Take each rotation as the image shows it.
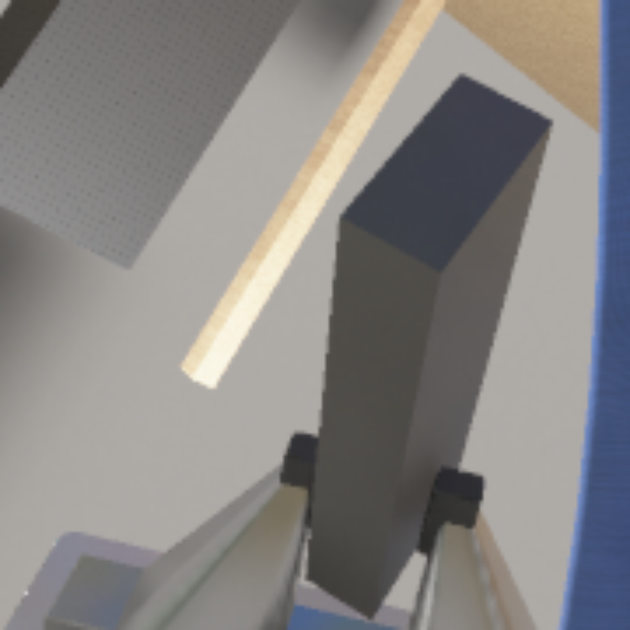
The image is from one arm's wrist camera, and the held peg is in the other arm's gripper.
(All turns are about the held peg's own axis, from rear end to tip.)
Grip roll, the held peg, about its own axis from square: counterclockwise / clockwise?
Clockwise
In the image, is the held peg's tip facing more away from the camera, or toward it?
Toward
